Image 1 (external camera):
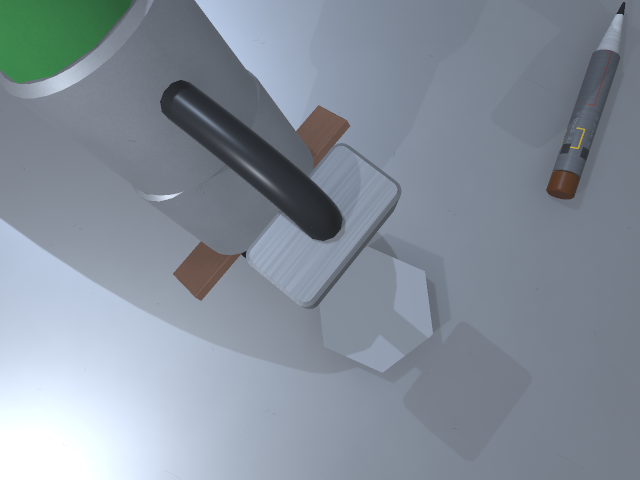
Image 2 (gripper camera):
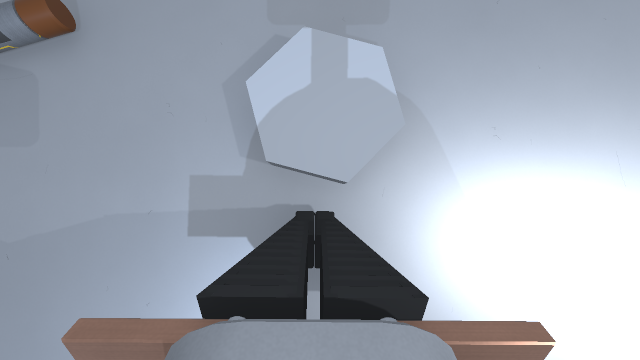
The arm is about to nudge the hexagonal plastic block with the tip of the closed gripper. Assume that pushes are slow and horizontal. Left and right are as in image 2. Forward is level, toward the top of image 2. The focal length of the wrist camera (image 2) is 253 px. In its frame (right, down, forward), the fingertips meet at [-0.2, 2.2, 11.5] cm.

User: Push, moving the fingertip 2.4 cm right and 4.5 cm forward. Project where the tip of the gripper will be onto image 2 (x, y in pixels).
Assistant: [366, 130]

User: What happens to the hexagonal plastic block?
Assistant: It slides, and turns counterclockwise by about 35° (seen from above).
